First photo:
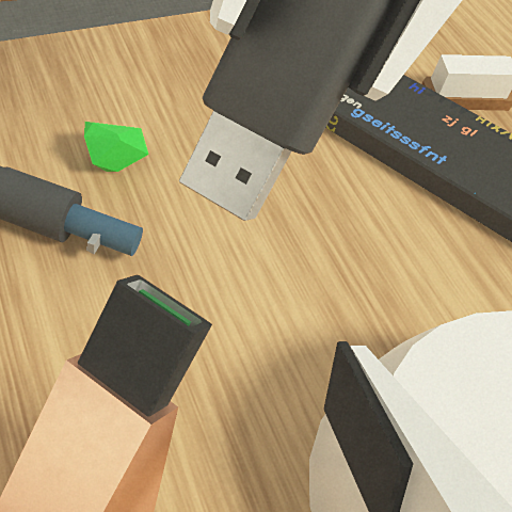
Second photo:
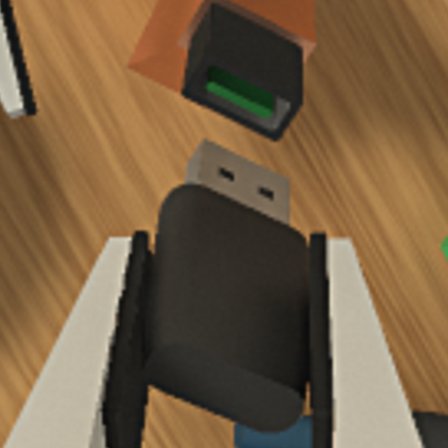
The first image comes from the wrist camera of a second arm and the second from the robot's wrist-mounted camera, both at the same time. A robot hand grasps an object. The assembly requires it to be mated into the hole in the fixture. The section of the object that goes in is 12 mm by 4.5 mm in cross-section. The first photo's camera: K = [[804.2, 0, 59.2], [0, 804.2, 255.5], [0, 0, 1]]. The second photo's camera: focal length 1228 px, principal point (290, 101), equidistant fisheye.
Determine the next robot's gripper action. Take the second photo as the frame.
It's lined up and straight, so guide it straight in.
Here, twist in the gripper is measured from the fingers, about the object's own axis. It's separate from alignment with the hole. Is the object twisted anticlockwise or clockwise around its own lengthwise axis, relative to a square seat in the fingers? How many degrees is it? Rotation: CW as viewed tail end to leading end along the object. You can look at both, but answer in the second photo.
clockwise, 30°
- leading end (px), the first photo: (216, 200)
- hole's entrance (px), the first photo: (164, 302)
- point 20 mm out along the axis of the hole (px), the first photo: (222, 191)
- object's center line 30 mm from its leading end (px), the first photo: (316, 7)
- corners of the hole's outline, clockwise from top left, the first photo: (126, 283), (140, 279), (203, 321), (190, 327)
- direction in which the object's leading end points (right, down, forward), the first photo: [-0.38, 0.85, 0.37]
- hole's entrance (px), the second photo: (242, 98)
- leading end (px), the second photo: (238, 171)
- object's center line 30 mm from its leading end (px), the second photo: (228, 330)
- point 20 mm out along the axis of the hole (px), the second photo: (236, 178)
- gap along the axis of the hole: 18.3 mm
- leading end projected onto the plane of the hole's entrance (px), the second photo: (243, 98)
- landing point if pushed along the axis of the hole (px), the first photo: (163, 302)
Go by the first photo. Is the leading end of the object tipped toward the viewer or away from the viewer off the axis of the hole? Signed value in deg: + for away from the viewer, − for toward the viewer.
0
